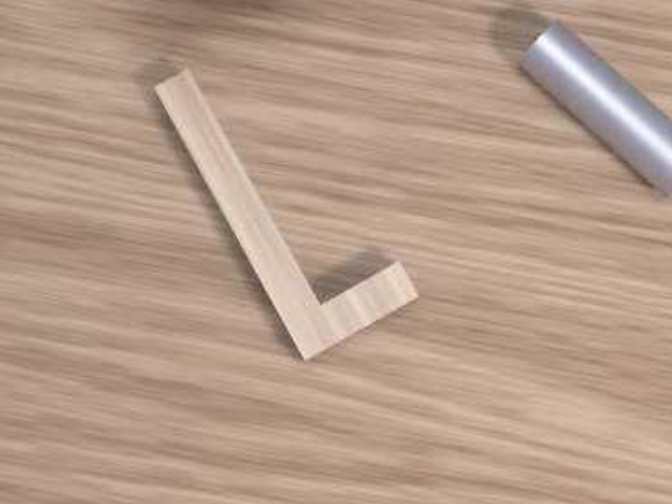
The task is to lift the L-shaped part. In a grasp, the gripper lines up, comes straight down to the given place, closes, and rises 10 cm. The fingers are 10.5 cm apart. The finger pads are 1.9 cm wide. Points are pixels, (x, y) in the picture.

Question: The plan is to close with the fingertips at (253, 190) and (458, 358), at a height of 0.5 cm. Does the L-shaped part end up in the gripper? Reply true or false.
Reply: false
